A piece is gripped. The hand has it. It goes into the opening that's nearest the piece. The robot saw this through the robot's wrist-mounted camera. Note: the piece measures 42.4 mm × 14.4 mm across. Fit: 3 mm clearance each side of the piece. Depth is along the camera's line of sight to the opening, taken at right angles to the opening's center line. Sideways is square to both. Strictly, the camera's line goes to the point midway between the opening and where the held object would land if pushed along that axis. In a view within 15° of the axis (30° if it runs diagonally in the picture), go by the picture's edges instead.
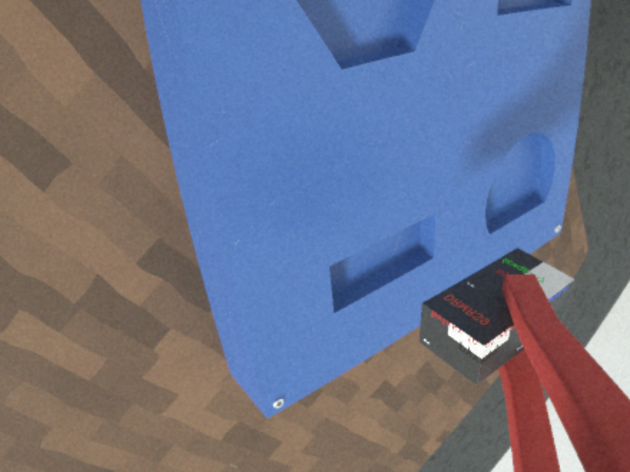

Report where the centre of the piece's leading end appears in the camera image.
(471, 292)

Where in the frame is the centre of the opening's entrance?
(386, 261)

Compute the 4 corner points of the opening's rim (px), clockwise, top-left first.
(329, 266), (435, 213), (433, 257), (334, 313)

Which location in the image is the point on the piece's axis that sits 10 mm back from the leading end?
(496, 308)

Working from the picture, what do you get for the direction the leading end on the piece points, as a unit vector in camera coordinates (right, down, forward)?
[-0.61, -0.43, 0.66]

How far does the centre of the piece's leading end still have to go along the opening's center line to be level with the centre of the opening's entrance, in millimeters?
39.7 mm

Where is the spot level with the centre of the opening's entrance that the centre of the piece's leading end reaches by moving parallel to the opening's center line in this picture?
(384, 237)

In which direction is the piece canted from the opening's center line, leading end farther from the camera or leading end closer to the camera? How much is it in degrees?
0°

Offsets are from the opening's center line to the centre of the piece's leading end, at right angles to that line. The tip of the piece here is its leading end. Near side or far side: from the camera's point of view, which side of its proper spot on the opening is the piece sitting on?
Near side

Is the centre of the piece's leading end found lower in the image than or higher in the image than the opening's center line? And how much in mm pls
6.7 mm higher

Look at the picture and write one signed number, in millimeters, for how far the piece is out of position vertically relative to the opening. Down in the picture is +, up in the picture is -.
-6.7 mm

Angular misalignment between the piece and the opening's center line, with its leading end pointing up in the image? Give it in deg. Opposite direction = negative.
0

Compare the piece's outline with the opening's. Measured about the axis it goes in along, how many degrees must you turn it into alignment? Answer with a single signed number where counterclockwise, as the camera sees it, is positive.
+2 degrees
